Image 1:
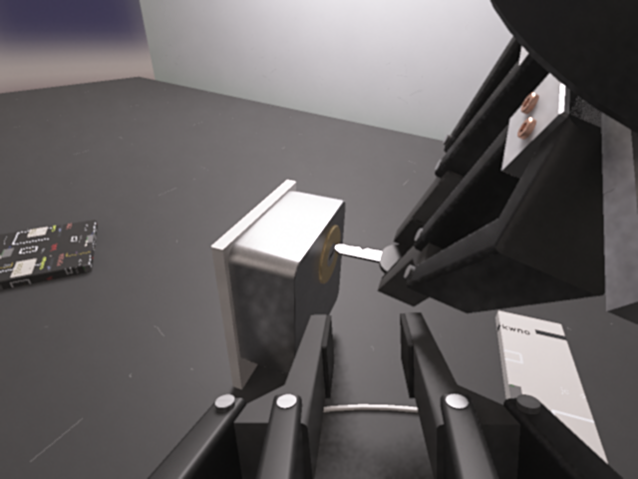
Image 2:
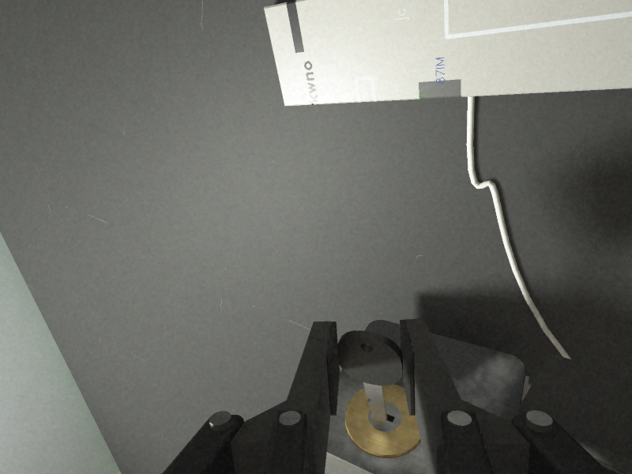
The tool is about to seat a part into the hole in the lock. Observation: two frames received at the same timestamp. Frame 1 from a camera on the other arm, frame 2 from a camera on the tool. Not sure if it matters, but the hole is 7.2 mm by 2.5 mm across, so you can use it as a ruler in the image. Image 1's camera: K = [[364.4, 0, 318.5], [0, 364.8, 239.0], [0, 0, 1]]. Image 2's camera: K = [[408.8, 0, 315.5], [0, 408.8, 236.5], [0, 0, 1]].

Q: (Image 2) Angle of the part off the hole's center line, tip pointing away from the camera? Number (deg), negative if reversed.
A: -1

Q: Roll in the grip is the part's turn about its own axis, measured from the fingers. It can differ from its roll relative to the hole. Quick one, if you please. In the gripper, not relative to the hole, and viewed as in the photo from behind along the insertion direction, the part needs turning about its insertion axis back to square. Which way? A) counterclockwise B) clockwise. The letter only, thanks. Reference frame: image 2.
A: A

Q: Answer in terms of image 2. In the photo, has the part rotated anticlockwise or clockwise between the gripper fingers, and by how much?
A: It has rotated 17° clockwise between the fingers.

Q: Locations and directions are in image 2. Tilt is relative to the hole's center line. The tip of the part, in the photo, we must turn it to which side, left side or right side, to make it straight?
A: left

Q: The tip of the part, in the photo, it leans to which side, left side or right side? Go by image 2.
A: right

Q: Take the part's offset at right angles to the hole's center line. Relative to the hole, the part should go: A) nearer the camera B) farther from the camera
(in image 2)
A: B

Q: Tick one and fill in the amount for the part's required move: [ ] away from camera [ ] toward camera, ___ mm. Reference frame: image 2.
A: Away from camera, 3.6 mm
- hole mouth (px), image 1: x=331, y=254
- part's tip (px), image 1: x=335, y=248
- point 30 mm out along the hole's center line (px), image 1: x=389, y=268
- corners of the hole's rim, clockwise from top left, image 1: x=333, y=249, x=333, y=253, x=329, y=260, x=329, y=256
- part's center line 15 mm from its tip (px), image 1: x=364, y=254
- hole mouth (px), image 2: x=384, y=416
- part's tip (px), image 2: x=378, y=422
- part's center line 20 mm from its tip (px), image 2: x=373, y=386
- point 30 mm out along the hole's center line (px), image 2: x=380, y=362
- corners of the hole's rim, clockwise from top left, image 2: x=377, y=410, x=395, y=417, x=392, y=422, x=374, y=415
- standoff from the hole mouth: 1.9 mm
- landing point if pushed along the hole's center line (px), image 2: x=378, y=425
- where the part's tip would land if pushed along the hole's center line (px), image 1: x=332, y=247
